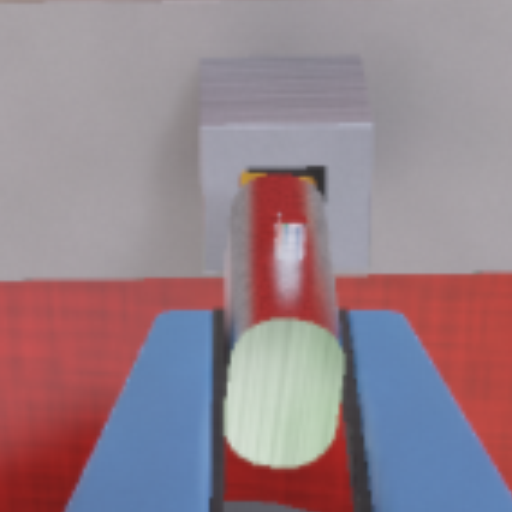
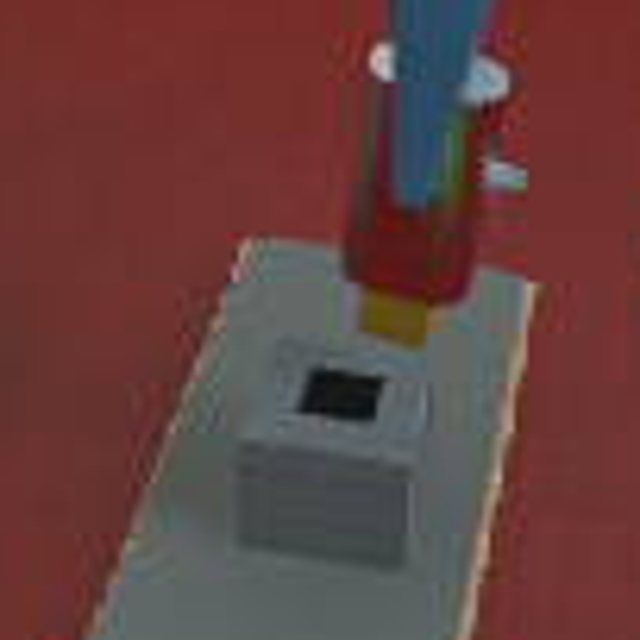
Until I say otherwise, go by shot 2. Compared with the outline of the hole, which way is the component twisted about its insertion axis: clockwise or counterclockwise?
It's twisted clockwise.
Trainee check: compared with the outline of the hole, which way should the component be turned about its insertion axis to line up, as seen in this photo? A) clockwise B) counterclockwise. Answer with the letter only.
B
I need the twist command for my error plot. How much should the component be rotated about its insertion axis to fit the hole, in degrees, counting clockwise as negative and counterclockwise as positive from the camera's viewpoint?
6°
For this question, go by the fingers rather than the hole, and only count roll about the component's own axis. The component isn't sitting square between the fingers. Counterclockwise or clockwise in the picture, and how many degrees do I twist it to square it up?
Counterclockwise, 5°
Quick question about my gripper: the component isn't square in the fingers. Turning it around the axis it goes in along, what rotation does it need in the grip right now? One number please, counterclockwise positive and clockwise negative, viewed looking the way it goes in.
5°
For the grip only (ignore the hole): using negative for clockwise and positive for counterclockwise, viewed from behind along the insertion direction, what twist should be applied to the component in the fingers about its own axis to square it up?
5°
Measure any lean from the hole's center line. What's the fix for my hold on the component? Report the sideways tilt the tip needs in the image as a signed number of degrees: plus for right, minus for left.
4°
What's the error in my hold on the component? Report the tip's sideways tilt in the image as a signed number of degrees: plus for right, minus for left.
-4°
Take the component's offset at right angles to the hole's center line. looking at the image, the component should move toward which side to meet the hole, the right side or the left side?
the left side
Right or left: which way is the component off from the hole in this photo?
It's off to the right.
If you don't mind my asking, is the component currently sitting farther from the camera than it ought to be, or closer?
farther
